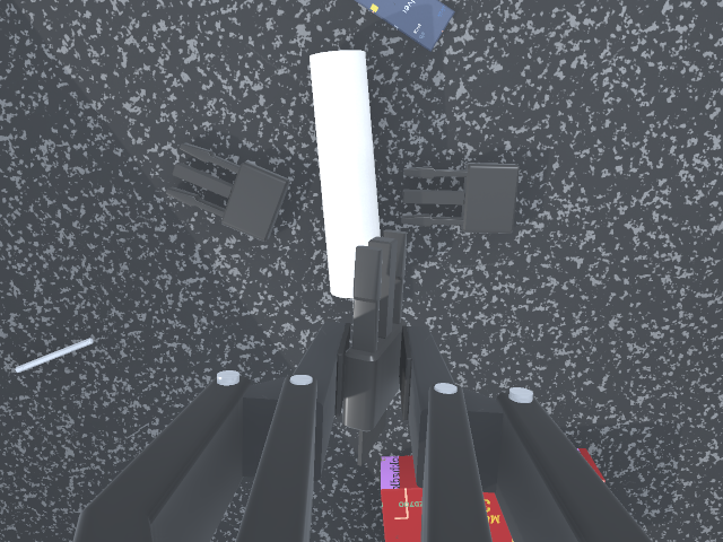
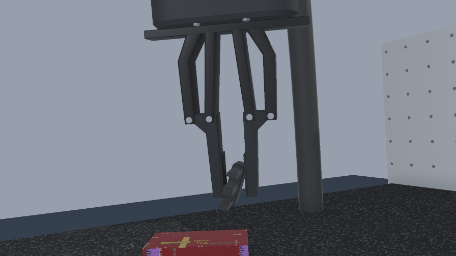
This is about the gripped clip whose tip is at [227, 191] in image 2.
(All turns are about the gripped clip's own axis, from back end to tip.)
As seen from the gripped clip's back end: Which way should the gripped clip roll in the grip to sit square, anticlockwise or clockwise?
clockwise
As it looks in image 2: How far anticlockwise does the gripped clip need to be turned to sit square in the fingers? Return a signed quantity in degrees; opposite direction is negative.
18
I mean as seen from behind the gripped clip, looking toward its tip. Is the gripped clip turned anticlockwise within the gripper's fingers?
yes
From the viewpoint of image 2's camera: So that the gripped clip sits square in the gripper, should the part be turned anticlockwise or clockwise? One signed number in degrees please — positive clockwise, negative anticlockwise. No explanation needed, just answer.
-18
